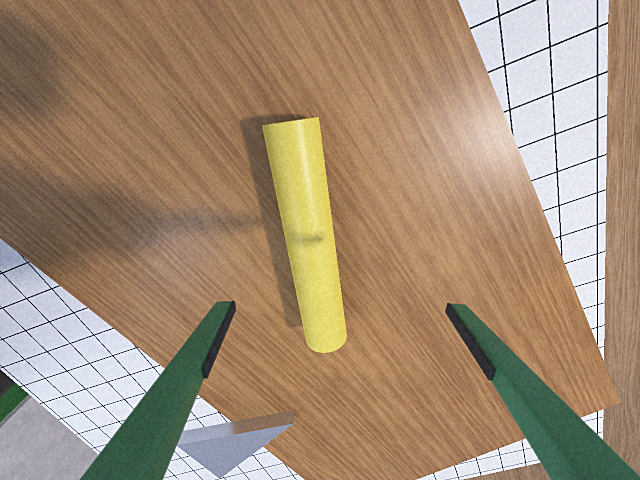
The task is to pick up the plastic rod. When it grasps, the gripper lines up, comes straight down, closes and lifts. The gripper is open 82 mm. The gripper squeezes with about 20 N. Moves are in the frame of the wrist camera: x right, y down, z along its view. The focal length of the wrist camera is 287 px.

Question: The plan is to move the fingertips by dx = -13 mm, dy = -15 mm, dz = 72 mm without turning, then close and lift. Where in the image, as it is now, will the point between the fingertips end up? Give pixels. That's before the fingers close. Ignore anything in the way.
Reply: [312, 256]

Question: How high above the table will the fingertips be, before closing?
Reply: 27 mm

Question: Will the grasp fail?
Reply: Yes.

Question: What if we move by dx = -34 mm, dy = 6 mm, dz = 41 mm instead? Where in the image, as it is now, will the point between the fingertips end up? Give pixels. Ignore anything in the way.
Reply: [272, 300]

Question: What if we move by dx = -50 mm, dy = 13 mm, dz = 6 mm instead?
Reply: [219, 333]

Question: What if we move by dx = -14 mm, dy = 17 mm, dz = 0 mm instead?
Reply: [306, 349]

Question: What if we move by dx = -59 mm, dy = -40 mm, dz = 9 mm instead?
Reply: [201, 205]

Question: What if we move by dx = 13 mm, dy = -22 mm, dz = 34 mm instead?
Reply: [361, 248]

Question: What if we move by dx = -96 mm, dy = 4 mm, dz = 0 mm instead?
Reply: [96, 316]

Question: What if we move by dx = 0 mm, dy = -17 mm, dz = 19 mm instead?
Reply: [338, 259]
